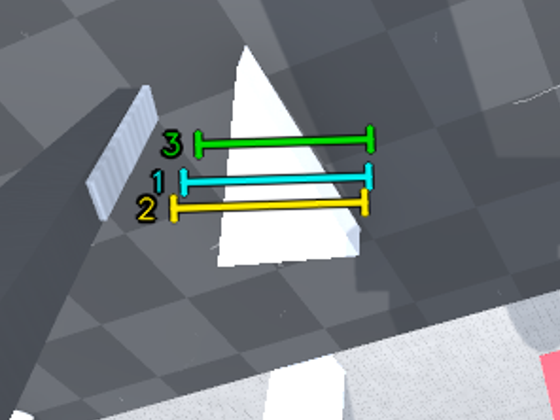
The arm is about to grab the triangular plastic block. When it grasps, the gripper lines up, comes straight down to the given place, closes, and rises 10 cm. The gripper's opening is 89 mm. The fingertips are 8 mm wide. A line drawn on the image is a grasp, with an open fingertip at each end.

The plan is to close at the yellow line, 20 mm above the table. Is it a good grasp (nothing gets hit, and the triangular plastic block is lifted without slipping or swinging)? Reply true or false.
false
